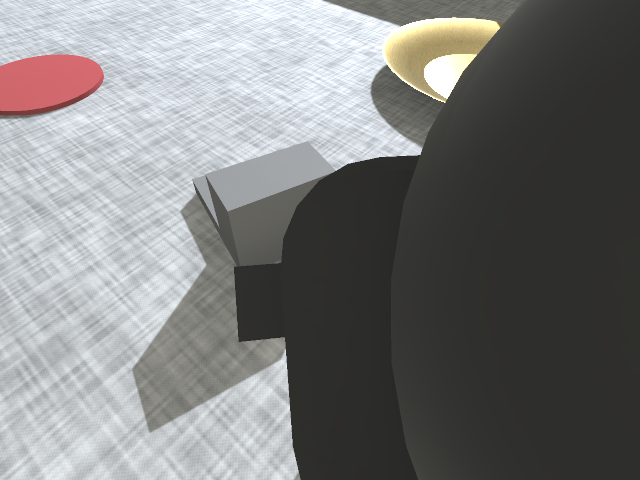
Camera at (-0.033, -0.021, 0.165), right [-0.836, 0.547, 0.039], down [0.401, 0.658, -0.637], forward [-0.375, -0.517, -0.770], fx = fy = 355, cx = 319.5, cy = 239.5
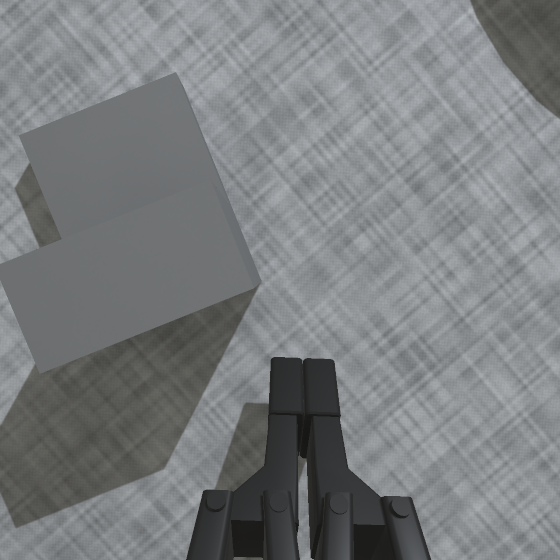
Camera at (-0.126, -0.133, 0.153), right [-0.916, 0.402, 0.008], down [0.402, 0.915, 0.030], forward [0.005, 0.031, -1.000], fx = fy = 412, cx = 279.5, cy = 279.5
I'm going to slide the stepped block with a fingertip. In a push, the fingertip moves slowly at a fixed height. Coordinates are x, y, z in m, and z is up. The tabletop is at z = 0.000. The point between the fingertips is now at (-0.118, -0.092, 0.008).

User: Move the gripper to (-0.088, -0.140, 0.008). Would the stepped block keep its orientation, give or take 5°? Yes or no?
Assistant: No
